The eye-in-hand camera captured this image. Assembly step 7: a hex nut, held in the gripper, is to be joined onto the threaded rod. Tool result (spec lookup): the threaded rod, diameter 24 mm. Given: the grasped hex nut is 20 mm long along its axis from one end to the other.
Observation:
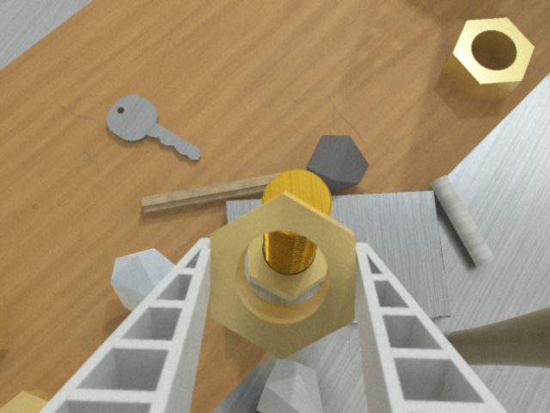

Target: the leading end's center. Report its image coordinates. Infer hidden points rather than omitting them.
(285, 264)

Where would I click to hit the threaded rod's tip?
(297, 201)

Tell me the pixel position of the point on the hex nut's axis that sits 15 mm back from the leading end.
(283, 273)

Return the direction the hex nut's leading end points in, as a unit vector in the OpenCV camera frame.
[0.06, -0.06, 1.00]

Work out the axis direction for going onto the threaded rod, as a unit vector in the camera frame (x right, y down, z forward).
[-0.01, 0.28, 0.96]

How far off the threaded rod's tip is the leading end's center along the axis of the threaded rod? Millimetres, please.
10.3 mm

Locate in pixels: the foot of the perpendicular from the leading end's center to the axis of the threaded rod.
(298, 191)

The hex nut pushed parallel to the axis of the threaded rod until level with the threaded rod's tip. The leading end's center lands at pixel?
(284, 270)

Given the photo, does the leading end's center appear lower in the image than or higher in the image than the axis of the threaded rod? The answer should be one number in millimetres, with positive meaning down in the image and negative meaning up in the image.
+23.0

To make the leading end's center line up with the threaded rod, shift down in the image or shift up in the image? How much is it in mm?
23.0 mm up

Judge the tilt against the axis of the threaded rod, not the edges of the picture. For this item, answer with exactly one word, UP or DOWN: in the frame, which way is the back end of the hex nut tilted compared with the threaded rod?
DOWN

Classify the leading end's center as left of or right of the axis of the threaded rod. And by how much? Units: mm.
4.2 mm left
